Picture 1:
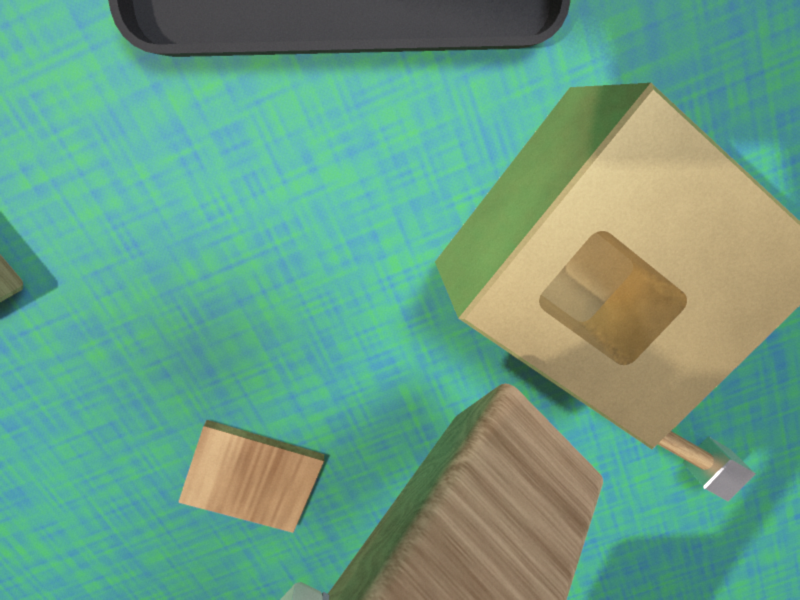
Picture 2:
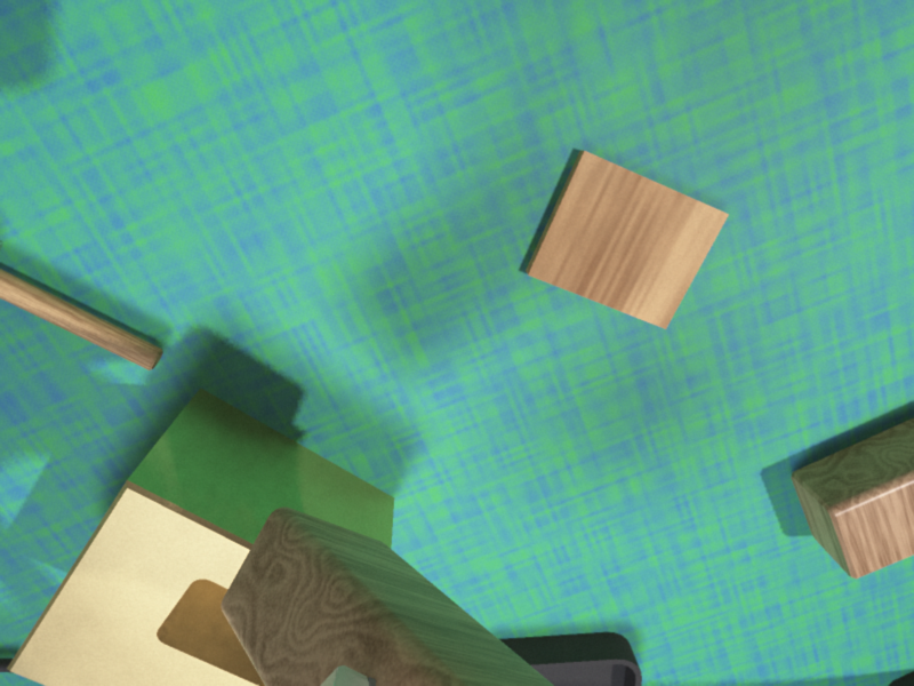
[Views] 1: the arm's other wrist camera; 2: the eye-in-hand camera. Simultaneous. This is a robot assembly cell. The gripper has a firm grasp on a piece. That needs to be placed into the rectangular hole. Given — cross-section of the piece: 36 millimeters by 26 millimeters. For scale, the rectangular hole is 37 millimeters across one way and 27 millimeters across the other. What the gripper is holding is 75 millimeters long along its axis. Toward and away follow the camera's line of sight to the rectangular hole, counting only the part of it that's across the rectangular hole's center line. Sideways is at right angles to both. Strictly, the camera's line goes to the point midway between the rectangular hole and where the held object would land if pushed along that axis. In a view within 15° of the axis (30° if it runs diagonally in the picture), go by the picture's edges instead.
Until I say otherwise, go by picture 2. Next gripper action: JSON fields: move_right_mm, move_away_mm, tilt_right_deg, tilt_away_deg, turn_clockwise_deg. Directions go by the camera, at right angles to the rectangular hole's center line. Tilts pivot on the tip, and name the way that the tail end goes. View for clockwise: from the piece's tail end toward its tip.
{"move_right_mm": -13.8, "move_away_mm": 42.1, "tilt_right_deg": -29, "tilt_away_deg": 20, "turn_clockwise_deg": -2}

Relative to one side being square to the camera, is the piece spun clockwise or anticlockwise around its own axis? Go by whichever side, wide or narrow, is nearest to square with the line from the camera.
Anticlockwise
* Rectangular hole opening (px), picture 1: [613, 301]
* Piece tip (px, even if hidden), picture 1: [525, 446]
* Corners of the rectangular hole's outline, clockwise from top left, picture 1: [600, 224], [693, 299], [626, 369], [533, 303]
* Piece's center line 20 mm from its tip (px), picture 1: [498, 499]
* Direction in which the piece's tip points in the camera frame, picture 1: [0.51, -0.42, 0.75]
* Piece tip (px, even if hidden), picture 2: [309, 573]
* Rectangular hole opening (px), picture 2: [234, 634]
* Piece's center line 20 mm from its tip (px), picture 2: [347, 616]
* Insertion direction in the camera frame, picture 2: [-0.06, -0.35, 0.93]
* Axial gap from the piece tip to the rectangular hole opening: 17 mm
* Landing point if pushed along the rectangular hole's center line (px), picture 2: [319, 528]
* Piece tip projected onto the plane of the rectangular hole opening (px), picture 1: [509, 412]

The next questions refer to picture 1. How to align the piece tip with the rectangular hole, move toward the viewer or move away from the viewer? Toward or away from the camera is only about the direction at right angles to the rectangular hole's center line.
Toward
